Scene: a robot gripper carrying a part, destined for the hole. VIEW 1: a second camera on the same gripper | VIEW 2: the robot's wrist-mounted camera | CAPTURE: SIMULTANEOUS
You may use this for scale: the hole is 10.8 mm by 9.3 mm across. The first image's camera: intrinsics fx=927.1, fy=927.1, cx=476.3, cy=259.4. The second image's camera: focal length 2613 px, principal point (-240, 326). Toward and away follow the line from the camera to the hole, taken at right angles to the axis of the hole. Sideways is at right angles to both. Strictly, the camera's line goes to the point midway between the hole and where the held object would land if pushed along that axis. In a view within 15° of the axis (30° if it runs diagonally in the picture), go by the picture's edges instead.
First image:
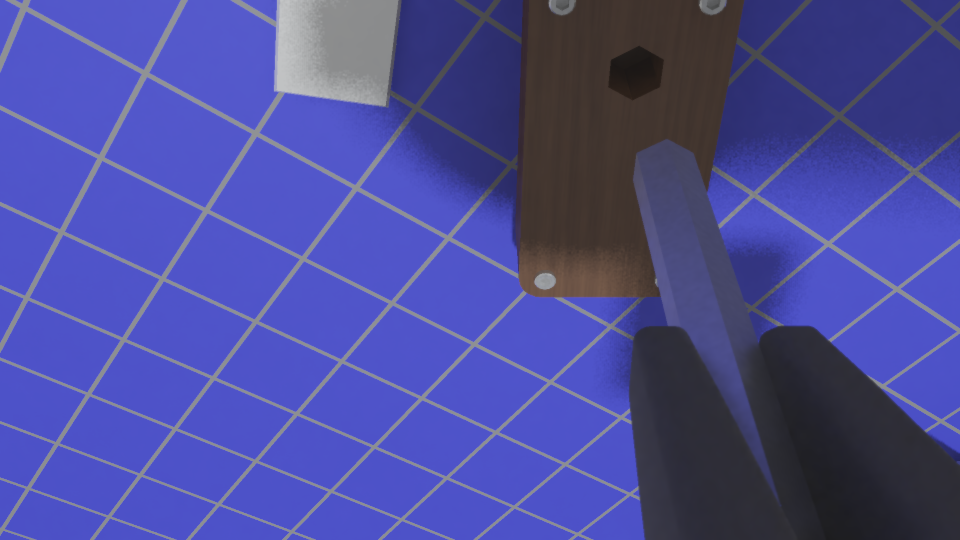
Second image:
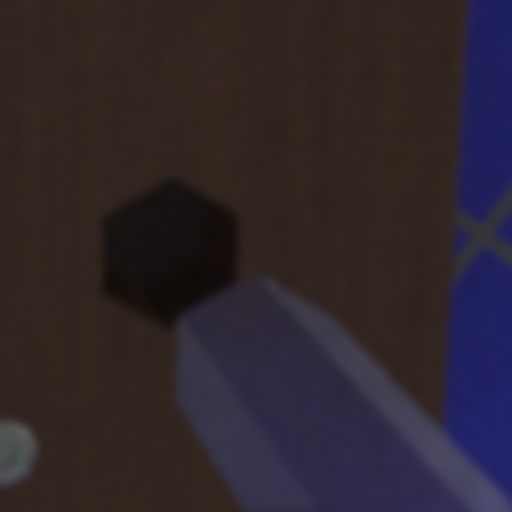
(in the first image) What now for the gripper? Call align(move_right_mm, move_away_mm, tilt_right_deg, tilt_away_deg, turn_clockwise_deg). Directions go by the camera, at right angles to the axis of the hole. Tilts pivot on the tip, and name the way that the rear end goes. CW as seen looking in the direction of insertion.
align(0.0, -0.1, 0, 0, 0)

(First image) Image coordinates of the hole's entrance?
(635, 73)

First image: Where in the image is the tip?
(662, 164)

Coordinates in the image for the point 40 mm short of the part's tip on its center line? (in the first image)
(715, 348)

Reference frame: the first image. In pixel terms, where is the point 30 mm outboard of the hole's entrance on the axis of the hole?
(663, 167)

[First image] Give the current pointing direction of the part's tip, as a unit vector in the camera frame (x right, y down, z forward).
[0.00, -0.63, 0.78]

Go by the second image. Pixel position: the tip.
(250, 355)

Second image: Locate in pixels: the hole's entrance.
(170, 254)

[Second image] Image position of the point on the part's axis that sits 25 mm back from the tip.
(350, 482)

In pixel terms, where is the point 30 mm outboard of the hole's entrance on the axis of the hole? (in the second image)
(253, 361)

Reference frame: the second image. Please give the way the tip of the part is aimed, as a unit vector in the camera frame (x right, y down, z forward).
[-0.01, -0.23, 0.97]

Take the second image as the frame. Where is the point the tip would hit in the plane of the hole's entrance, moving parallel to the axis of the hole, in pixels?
(170, 252)

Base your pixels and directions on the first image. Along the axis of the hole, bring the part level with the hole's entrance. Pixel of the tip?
(635, 74)

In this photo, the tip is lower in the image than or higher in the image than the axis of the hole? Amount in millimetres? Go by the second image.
higher, 0.1 mm
